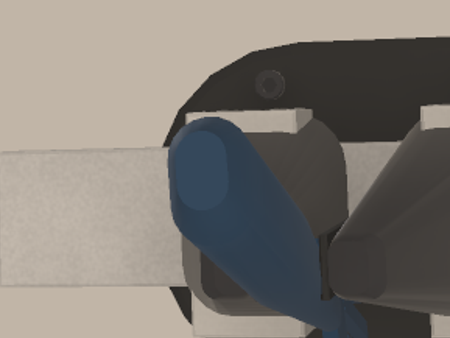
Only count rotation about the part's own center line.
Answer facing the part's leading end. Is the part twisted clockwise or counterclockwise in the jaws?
counterclockwise
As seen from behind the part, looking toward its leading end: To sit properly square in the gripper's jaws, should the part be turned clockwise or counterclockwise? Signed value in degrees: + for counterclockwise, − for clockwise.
+6
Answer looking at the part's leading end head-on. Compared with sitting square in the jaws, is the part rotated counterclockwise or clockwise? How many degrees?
6° counterclockwise
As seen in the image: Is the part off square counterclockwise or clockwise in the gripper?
counterclockwise
